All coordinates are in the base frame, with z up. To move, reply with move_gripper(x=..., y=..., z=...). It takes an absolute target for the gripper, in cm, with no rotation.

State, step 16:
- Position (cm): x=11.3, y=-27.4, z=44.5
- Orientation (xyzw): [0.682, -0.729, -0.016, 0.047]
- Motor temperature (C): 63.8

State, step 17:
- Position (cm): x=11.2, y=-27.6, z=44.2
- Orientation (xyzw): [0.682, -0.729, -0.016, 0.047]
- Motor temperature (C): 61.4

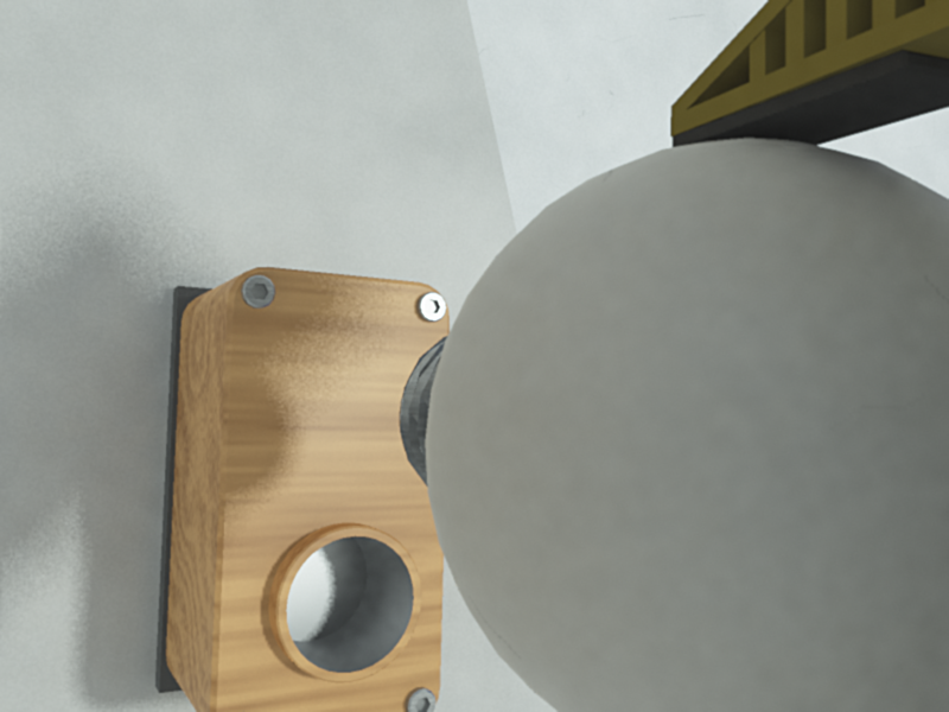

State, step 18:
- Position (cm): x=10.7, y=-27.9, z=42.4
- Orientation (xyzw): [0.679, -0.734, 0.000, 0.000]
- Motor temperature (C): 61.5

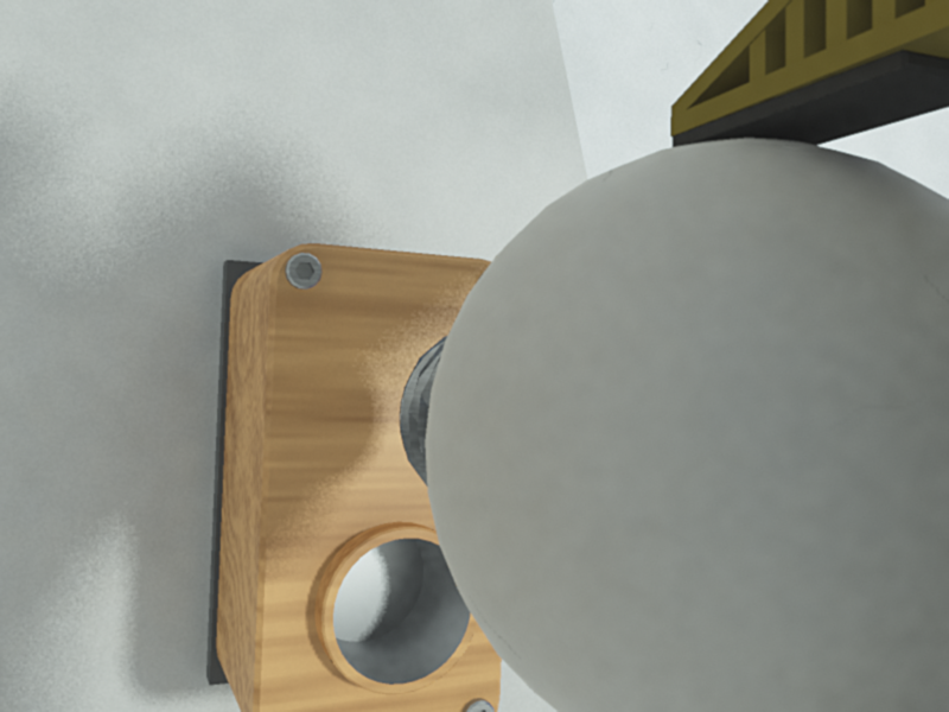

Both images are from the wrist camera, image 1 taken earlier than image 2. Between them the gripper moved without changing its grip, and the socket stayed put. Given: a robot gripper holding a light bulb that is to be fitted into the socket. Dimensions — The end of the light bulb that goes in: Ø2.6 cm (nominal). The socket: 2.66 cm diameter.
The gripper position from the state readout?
x=10.7, y=-27.9, z=42.4
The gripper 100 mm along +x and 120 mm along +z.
move_gripper(x=20.7, y=-27.9, z=54.4)
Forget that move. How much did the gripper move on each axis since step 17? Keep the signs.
x=-0.5, y=-0.3, z=-1.8
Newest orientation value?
[0.679, -0.734, 0.000, 0.000]
